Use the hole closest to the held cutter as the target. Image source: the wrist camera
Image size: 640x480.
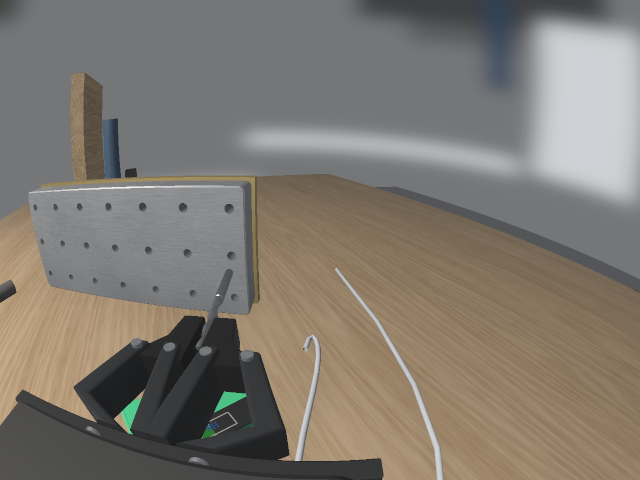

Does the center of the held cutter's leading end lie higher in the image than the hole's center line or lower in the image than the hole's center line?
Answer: Lower
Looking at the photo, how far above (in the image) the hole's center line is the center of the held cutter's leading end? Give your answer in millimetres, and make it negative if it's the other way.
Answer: -7
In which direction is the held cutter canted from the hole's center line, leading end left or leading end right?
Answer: Left
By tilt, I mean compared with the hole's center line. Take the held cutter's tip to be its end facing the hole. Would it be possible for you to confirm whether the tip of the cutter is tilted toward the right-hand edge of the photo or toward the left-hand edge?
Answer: It is tilted toward the left-hand edge.
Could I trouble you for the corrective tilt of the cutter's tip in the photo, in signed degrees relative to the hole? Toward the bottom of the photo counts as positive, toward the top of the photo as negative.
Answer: -2°
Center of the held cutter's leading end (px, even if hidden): (229, 272)
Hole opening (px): (231, 256)
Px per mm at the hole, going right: 1.5
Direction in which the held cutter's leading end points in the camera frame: [-0.10, -0.32, 0.94]
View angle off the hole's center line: 29 degrees
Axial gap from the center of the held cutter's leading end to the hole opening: 8 mm
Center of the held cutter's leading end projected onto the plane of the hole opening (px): (232, 266)
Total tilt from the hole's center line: 6 degrees
